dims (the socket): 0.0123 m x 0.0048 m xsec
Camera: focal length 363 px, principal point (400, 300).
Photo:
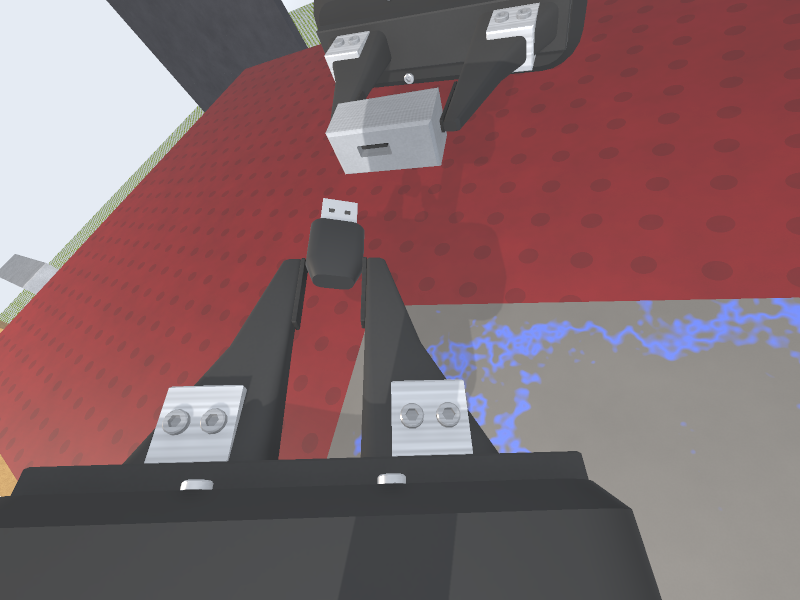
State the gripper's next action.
Tilt the gripped flash drive's tail end 9.8° left and 9.1° to the far side, pivoting on its leading end. Turn it 27.8° counterclockwise, as seen from its tail end. Move the gripped flash drive 5.2 mm right and 11.1 mm to the near side. Then push it straight in.

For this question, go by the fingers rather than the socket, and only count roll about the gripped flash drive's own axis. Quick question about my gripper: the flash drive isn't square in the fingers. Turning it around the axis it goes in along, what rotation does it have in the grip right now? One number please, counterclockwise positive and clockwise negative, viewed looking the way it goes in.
-12.2°

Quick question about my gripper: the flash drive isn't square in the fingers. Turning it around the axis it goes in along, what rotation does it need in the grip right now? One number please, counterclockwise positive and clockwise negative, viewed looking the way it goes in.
12.2°

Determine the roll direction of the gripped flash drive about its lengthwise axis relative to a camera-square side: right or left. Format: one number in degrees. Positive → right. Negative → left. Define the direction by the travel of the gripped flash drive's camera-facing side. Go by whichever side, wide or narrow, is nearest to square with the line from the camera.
0.9
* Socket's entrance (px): (374, 150)
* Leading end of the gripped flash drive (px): (340, 204)
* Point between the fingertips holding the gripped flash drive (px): (335, 262)
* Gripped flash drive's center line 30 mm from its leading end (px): (334, 272)
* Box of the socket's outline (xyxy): [356, 142, 392, 157]
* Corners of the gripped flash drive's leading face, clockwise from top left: (323, 197), (357, 202), (356, 212), (322, 207)
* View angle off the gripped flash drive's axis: 42.5°
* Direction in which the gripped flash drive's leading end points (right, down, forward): [-0.03, -0.84, 0.55]
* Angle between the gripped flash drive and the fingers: 0.0°
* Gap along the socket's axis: 19.5 mm
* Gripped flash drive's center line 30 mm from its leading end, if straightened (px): (315, 275)
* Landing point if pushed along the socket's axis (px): (353, 166)
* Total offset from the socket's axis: 12.3 mm
